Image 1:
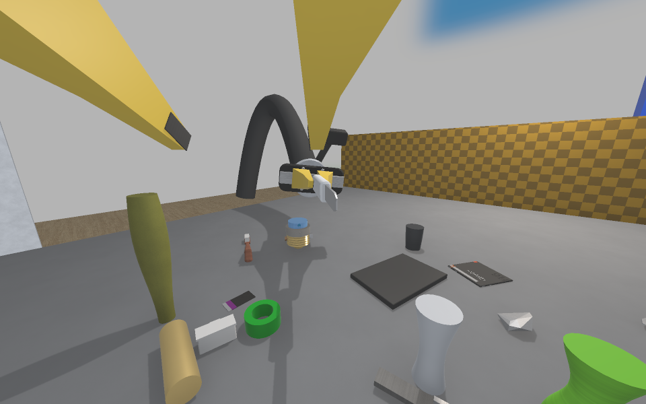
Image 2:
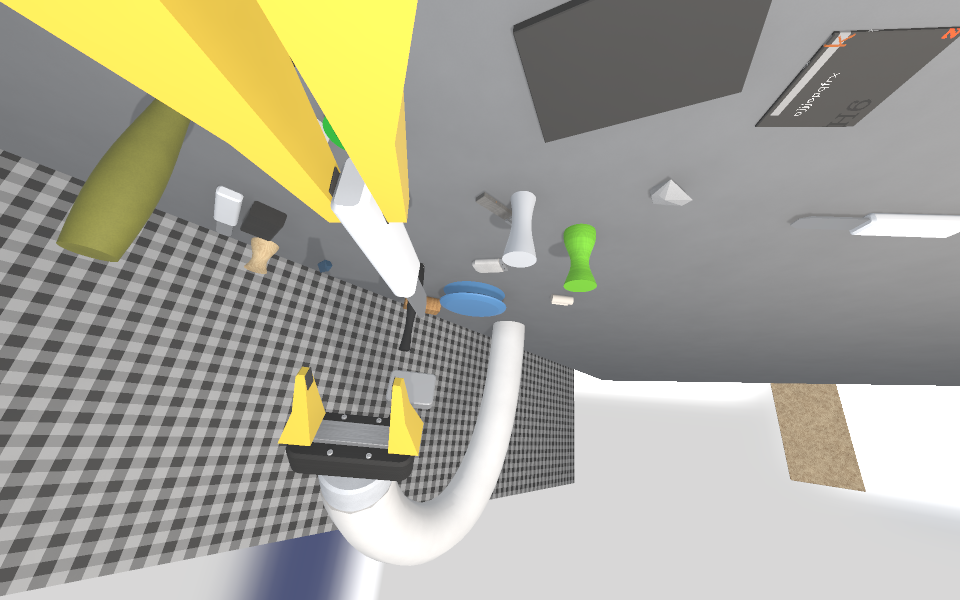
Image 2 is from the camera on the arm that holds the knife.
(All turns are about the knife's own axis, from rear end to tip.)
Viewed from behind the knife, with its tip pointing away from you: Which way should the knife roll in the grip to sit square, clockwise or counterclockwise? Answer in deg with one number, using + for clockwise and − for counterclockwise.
-6
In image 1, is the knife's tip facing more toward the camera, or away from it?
toward
